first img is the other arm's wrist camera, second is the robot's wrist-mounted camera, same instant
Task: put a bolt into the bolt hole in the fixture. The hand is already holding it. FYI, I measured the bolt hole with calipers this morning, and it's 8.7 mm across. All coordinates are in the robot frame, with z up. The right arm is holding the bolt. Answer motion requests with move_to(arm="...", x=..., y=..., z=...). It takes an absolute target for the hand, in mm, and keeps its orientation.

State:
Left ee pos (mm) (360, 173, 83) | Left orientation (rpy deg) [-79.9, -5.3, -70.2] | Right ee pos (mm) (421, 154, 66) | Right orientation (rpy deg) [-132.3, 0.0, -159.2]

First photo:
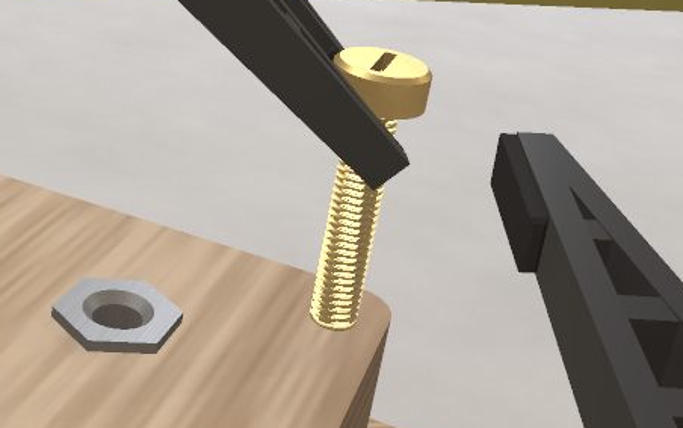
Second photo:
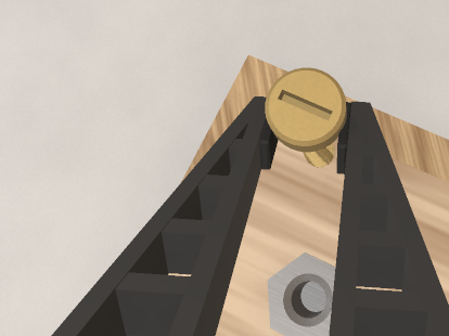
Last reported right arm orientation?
[-132.3, 0.0, -159.2]
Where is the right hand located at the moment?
(421, 154, 66)
